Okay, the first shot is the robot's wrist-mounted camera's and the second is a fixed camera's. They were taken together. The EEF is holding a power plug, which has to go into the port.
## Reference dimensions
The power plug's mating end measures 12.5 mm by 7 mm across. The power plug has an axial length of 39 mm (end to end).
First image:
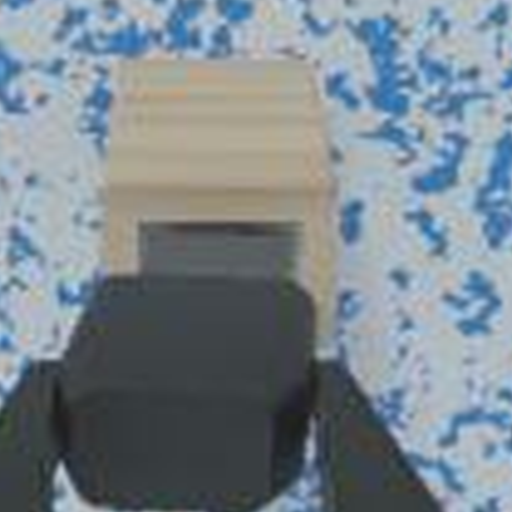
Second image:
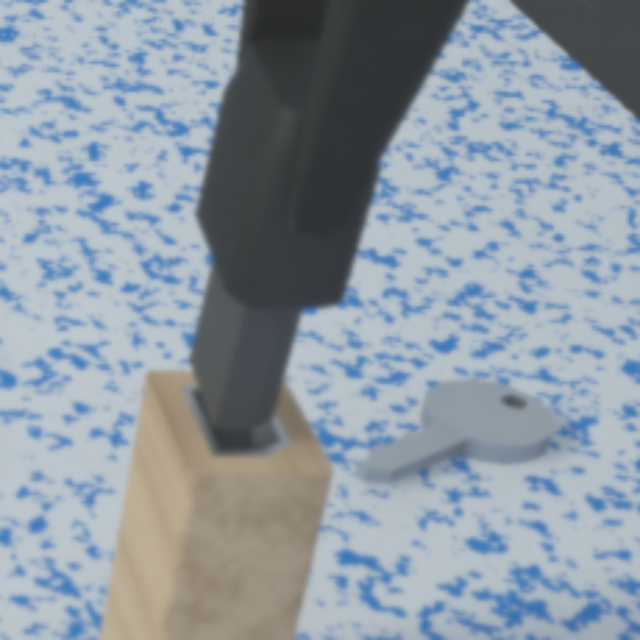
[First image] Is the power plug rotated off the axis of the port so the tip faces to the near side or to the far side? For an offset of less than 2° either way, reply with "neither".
neither

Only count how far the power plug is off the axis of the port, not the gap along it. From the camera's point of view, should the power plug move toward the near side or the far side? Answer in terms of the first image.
Toward the far side.

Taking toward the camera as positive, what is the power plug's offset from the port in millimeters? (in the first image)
1 mm

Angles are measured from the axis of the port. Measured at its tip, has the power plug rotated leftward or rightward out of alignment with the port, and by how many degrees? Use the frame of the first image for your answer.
Rightward, 7°
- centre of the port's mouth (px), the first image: (219, 271)
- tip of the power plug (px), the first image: (224, 270)
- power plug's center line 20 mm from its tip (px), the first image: (199, 355)
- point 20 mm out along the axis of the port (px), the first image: (223, 354)
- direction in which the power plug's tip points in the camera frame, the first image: [0.12, -0.41, 0.91]
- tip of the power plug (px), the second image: (231, 396)
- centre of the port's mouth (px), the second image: (237, 420)
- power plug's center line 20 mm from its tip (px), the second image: (272, 240)
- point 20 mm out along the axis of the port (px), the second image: (271, 255)
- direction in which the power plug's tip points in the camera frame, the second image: [-0.12, 0.75, 0.65]
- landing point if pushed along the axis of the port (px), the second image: (227, 418)
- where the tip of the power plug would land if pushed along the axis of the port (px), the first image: (223, 259)

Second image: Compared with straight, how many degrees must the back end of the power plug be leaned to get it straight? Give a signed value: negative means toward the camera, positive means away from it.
+6°

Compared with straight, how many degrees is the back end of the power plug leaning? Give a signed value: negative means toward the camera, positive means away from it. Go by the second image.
-6°
